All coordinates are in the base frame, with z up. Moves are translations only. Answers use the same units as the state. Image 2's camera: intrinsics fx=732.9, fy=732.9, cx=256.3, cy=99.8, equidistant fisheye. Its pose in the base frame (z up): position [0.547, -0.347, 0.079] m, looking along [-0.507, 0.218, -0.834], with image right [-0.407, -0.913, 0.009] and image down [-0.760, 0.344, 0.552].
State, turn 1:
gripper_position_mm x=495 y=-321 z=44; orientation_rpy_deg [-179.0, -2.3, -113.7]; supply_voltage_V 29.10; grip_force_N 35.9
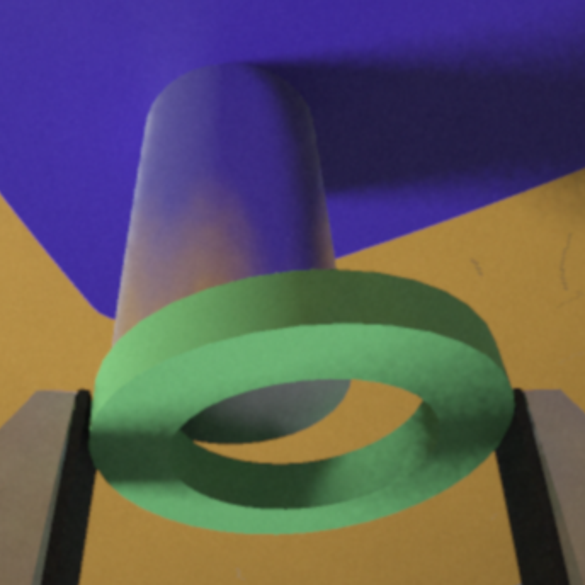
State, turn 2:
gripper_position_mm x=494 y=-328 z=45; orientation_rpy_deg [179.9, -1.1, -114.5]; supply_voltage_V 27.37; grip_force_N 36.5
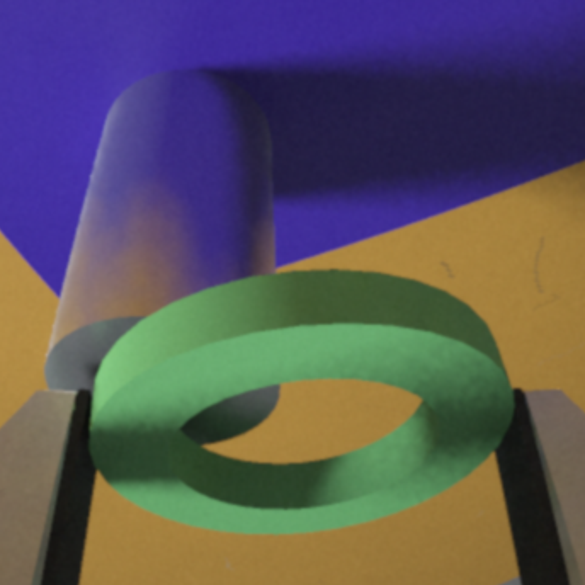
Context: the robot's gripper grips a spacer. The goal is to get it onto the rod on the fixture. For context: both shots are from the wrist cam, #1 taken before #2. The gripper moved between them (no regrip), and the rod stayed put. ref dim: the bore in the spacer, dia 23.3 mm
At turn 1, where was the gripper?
x=495 y=-321 z=44
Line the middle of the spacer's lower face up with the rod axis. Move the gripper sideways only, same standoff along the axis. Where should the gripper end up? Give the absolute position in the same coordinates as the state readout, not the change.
x=500 y=-317 z=45
